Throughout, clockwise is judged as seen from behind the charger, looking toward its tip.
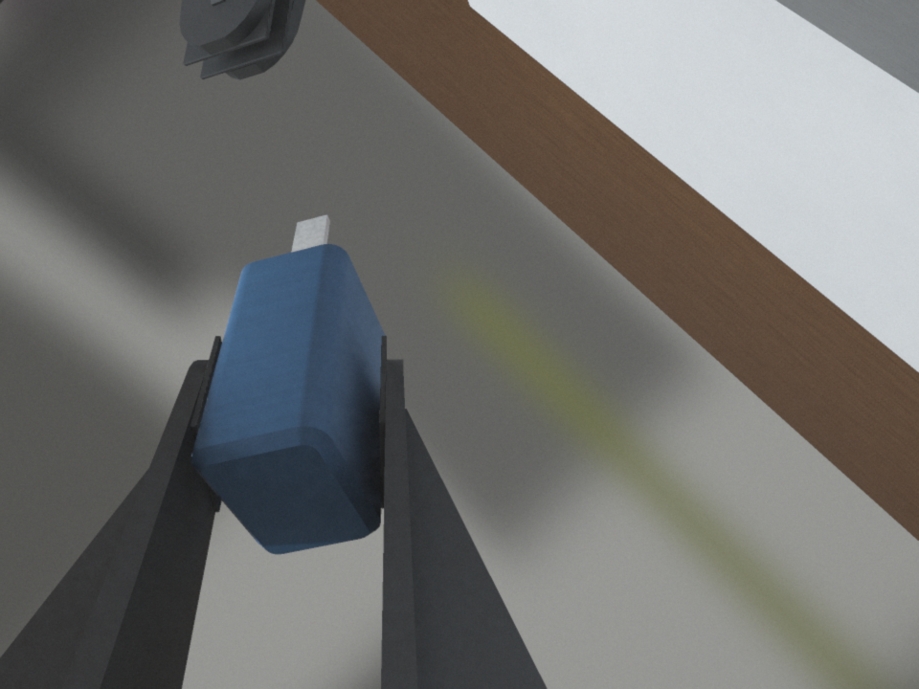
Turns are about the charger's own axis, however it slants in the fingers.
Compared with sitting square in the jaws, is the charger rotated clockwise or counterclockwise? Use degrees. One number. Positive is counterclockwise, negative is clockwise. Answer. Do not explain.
+18.1
